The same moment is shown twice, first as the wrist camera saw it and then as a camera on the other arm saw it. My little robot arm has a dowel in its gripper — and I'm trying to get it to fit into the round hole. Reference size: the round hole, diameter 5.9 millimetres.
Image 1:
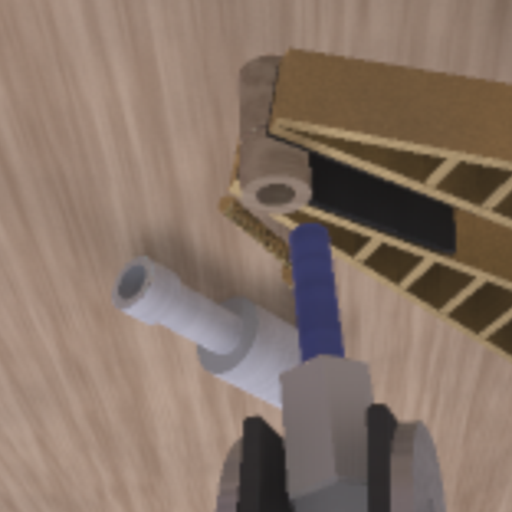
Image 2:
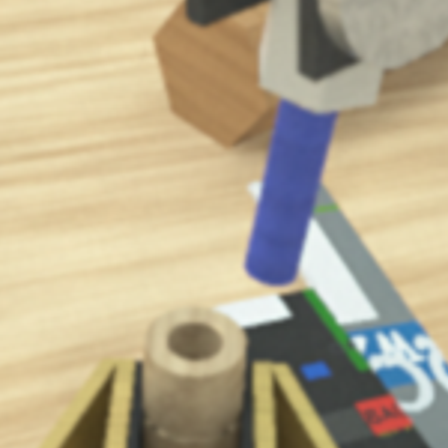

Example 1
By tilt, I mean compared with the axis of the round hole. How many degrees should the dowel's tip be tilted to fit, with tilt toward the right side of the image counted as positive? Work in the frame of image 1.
2°
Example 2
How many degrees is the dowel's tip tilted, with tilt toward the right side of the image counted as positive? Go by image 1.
-2°
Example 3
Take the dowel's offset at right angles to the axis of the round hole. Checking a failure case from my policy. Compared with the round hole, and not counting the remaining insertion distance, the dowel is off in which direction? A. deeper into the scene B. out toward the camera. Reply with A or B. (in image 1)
B
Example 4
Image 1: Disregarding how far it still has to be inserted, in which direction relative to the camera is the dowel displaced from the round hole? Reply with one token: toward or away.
toward
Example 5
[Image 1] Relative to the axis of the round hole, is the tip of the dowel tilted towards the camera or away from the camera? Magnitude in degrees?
7° away
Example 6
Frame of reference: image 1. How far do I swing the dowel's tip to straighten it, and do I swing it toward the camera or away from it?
7°, toward the camera
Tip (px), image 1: [308, 236]
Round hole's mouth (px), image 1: [276, 195]
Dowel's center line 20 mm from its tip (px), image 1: [323, 365]
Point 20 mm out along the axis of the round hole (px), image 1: [281, 319]
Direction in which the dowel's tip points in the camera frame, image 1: [-0.11, -0.68, 0.72]
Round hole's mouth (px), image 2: [195, 339]
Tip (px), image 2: [270, 268]
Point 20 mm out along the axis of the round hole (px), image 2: [201, 182]
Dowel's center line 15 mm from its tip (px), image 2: [300, 142]
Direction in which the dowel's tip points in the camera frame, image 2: [-0.18, 0.86, 0.48]
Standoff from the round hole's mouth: 11 mm
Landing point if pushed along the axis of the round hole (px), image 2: [264, 351]
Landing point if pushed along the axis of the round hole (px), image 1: [304, 171]
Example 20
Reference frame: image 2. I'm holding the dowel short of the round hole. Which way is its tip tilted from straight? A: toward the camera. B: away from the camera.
A
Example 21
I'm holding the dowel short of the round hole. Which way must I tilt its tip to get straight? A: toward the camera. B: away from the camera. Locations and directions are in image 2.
B
